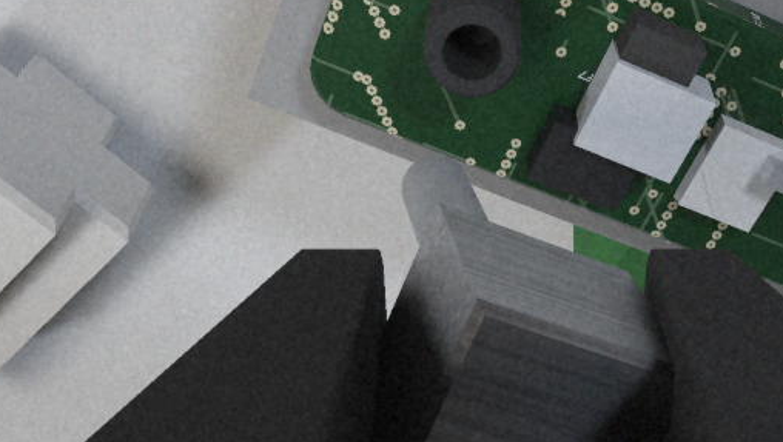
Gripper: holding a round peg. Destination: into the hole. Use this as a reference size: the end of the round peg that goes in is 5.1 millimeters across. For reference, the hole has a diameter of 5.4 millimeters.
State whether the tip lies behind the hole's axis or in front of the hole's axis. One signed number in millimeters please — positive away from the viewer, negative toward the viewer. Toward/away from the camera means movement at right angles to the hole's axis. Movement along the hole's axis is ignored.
1

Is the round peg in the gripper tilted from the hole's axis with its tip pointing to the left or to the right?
Left

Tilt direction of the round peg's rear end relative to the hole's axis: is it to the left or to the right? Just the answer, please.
Right

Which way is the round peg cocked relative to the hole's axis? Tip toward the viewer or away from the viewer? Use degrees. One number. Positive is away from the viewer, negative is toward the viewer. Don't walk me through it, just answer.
10

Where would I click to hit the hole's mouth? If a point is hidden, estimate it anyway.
(472, 53)

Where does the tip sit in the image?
(434, 186)

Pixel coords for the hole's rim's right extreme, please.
(501, 56)

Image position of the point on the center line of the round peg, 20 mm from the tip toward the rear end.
(478, 292)

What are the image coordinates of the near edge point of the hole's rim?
(474, 25)

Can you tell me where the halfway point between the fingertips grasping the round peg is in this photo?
(514, 333)

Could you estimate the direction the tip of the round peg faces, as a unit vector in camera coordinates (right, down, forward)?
[-0.19, -0.43, 0.88]

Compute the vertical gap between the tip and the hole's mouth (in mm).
24 mm

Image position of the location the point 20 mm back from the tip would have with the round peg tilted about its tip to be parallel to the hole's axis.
(419, 340)

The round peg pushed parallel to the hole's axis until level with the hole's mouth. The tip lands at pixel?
(446, 60)
